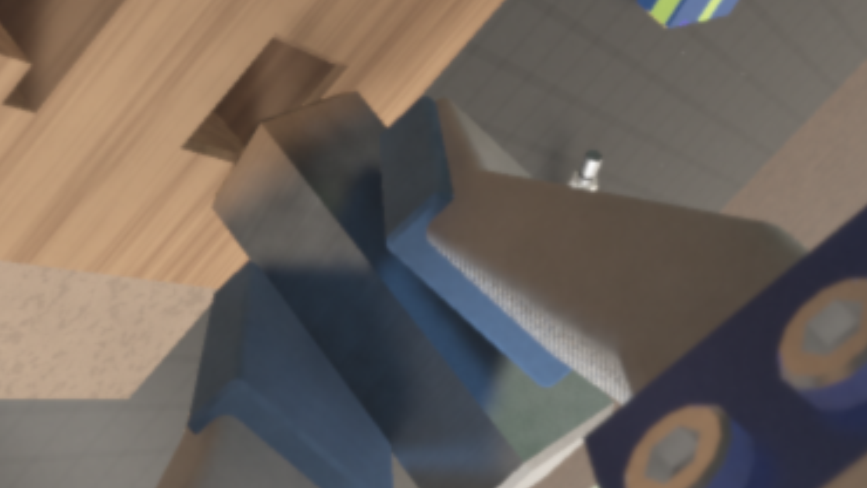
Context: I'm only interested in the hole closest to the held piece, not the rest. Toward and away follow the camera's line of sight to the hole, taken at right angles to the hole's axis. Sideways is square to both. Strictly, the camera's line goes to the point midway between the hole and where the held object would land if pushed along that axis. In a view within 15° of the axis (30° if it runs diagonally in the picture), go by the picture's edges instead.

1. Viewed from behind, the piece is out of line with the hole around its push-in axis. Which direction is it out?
Counterclockwise
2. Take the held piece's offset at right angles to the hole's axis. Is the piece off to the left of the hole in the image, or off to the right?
It's off to the left.
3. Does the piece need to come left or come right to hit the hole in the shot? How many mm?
Right, 1.6 mm
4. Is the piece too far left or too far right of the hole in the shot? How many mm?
Left, 1.6 mm
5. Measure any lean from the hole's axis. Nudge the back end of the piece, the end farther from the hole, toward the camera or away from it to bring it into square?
Toward the camera
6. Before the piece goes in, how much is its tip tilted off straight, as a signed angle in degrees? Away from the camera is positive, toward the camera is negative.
-7.9°
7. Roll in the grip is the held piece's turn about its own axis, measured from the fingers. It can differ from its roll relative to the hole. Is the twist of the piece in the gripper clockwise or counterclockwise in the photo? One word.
counterclockwise
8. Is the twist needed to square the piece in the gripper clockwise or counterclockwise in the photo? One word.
clockwise
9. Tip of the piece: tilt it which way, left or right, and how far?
3.6° to the left
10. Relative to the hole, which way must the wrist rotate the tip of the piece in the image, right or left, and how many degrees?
Left, 3.6 degrees
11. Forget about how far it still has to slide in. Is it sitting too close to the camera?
Yes
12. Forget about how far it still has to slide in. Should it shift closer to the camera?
No
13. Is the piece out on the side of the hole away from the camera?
No
